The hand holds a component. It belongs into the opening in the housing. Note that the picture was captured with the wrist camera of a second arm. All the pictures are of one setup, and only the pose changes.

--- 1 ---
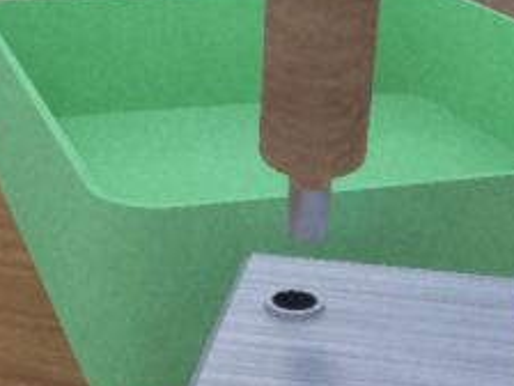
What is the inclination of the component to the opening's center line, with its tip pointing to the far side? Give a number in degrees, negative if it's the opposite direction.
11.7
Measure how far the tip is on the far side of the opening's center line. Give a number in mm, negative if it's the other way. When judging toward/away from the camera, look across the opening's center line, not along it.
1.9
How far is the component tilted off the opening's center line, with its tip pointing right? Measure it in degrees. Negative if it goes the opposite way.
-0.9
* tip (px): [307, 231]

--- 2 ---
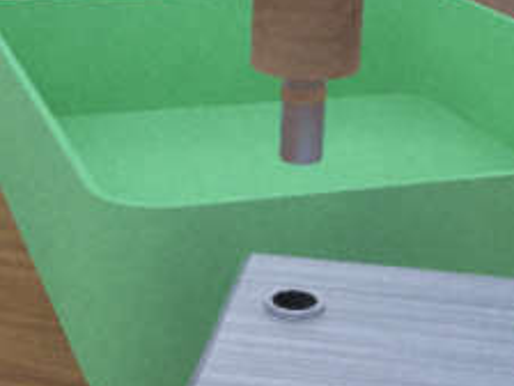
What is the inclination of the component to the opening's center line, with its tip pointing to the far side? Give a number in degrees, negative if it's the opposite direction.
0.0
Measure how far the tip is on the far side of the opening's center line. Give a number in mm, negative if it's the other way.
0.0
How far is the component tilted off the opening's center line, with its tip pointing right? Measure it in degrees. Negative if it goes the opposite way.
0.0
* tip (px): [300, 158]

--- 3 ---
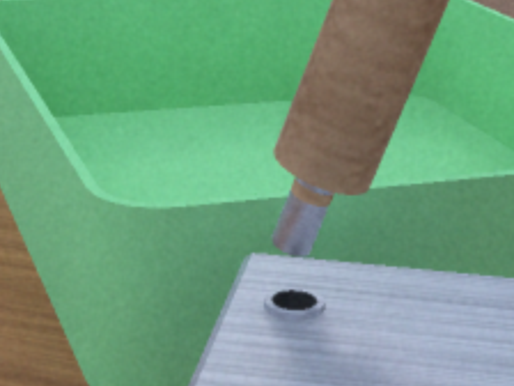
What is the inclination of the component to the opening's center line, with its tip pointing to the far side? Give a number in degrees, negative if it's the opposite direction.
3.8
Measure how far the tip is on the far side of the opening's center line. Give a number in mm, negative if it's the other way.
8.1
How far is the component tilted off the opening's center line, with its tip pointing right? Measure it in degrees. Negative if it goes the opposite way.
-17.8
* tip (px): [290, 245]

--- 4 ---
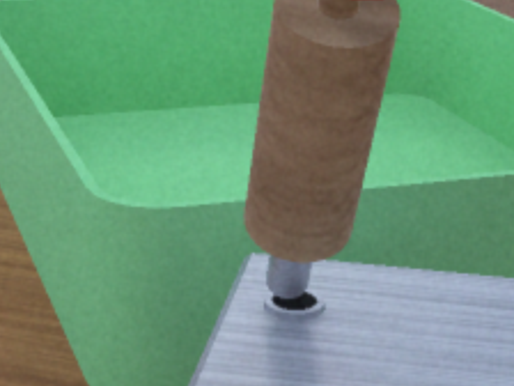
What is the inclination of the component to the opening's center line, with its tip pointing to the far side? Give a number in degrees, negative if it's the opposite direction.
25.9
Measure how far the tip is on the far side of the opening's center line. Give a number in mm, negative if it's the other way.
-0.2
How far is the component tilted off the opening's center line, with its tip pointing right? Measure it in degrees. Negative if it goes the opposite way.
-5.2
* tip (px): [286, 282]

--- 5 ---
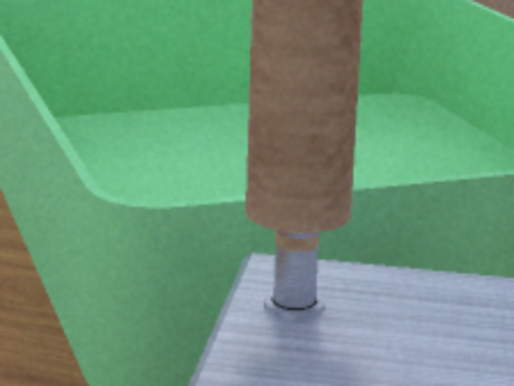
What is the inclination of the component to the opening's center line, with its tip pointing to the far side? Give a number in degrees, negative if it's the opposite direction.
-0.1
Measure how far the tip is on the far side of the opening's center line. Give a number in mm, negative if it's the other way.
0.0
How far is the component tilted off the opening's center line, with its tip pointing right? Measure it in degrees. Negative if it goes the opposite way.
0.1
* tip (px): [294, 299]

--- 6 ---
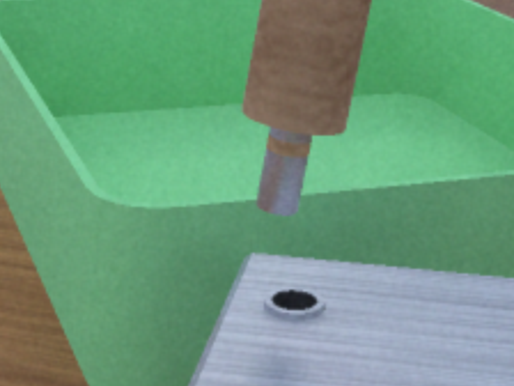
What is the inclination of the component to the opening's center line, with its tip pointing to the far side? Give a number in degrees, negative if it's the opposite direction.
-3.7
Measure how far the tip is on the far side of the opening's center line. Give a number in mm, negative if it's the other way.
2.9
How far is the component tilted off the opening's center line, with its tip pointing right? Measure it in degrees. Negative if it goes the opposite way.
-8.2
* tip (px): [276, 208]

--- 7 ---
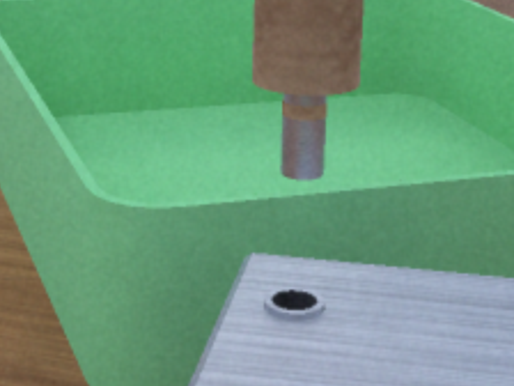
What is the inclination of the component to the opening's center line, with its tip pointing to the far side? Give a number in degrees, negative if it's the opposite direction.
-1.9
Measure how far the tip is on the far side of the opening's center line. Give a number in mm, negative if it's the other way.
1.6
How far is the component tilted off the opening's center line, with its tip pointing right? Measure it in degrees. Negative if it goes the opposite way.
0.3
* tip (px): [302, 173]

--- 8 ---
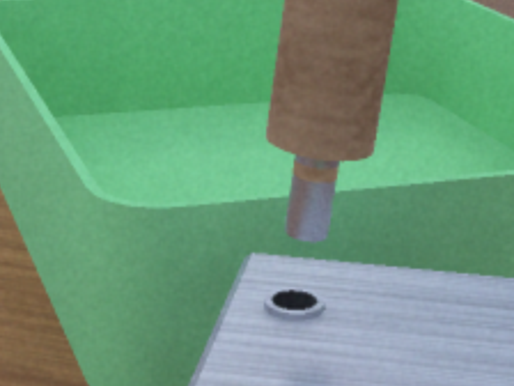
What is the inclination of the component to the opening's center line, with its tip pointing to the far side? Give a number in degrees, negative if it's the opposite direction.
-1.3
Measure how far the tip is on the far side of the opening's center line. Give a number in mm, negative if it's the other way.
-3.9
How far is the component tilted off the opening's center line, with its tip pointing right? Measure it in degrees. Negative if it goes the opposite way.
-5.5
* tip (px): [306, 233]
